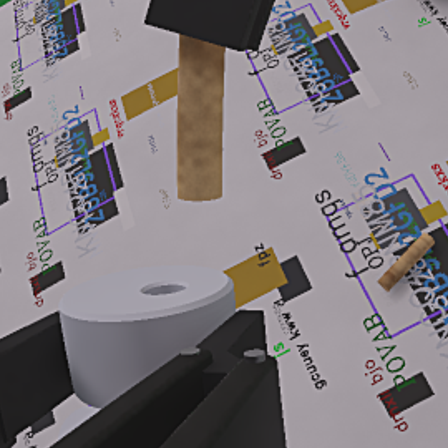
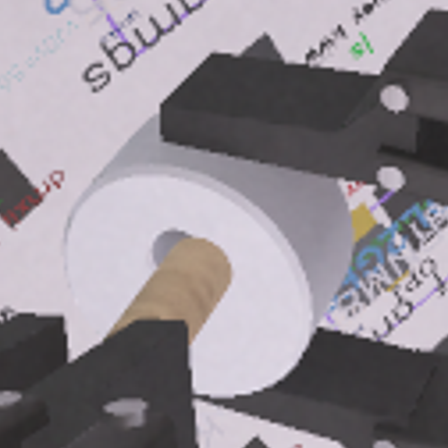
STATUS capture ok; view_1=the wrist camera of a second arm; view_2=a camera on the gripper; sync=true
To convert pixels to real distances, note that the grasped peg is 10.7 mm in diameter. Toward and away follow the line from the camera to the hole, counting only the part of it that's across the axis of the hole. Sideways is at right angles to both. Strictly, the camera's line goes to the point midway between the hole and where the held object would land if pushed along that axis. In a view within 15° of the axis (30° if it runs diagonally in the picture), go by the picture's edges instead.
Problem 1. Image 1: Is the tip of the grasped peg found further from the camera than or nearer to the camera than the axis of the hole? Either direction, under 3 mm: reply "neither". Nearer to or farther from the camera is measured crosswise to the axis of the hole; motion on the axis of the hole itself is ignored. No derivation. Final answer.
nearer
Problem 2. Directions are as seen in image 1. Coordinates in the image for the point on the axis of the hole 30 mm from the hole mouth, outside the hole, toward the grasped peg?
(153, 176)
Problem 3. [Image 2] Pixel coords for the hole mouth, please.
(179, 261)
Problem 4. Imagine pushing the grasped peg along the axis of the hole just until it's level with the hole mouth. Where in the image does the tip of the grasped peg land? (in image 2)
(262, 180)
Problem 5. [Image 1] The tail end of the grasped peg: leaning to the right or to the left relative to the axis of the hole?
right
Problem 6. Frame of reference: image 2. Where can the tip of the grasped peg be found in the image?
(200, 268)
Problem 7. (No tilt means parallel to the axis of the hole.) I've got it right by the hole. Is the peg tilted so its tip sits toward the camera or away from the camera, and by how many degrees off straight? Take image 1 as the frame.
Tip away from the camera, 4°
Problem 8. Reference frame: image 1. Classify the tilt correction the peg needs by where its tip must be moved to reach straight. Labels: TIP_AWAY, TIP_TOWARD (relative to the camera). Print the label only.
TIP_TOWARD
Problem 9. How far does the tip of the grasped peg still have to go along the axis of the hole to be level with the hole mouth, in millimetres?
27.0 mm
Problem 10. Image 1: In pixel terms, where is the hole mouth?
(164, 287)
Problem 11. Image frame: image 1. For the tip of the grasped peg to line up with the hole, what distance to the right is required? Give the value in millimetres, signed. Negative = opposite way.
-11.2
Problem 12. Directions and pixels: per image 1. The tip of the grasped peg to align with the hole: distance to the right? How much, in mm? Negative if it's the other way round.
-11.2
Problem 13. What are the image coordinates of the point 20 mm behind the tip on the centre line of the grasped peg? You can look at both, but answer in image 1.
(200, 110)
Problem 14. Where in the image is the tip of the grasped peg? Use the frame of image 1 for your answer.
(199, 196)
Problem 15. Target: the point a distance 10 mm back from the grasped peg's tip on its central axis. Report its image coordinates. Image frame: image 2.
(177, 300)
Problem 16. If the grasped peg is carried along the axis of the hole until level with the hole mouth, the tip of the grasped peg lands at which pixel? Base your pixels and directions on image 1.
(210, 307)
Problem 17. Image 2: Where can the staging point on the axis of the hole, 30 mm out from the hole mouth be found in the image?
(109, 361)
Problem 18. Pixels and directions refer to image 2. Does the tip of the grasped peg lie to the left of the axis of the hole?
no
